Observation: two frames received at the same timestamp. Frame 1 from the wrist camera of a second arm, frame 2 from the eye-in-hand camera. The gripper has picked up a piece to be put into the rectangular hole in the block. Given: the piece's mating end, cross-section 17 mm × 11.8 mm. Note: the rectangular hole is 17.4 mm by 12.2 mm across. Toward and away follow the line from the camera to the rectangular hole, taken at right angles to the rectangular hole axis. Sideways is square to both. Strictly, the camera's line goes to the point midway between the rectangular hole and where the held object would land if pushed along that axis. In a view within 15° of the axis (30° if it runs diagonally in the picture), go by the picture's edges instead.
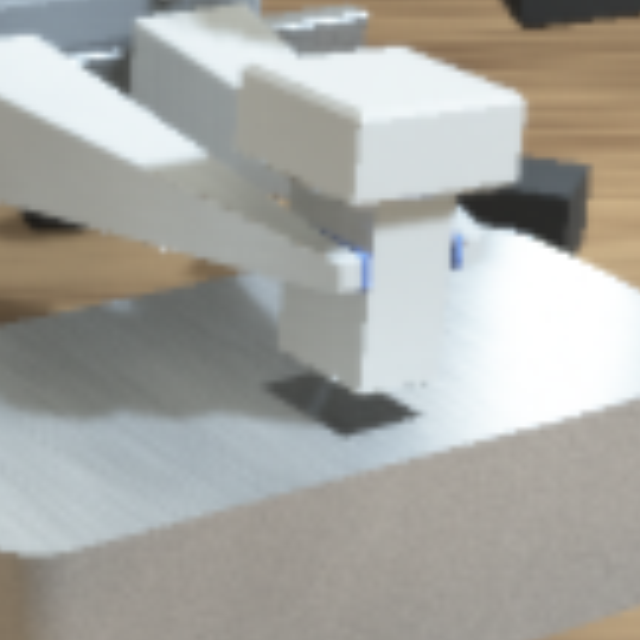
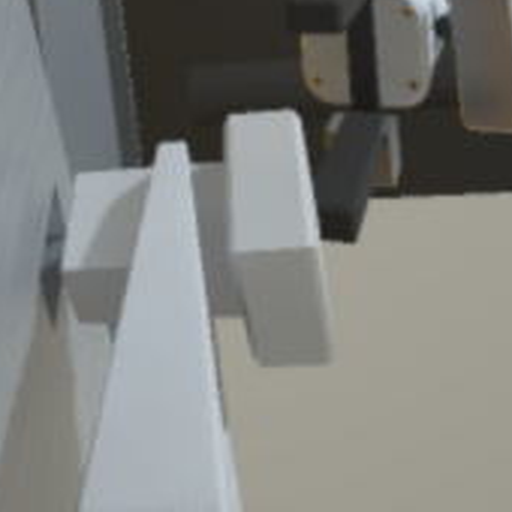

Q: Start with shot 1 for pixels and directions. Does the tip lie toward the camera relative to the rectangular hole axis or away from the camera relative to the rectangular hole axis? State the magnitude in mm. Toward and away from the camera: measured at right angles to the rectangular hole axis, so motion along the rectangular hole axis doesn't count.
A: Away, 1.6 mm

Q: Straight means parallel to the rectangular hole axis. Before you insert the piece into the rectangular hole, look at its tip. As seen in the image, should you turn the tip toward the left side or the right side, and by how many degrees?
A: The right side, 2 degrees

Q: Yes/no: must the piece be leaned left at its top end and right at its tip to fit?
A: yes

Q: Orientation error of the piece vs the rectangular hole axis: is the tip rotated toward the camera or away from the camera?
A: Toward

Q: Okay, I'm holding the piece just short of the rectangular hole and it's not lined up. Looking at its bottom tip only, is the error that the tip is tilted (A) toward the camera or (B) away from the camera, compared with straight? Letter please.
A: A
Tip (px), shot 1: (356, 366)
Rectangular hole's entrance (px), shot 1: (340, 400)
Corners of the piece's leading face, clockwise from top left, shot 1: (276, 350), (353, 336), (437, 382), (359, 397)
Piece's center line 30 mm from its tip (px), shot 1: (377, 129)
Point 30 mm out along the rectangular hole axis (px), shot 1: (353, 168)
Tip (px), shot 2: (76, 246)
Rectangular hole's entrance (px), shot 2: (54, 255)
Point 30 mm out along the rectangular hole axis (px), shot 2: (248, 248)
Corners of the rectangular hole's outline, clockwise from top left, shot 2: (54, 181), (68, 234), (54, 335), (38, 280)
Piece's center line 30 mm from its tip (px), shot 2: (273, 233)
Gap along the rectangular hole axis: 4.0 mm
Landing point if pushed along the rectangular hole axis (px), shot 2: (51, 247)
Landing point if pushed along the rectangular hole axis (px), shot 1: (354, 396)
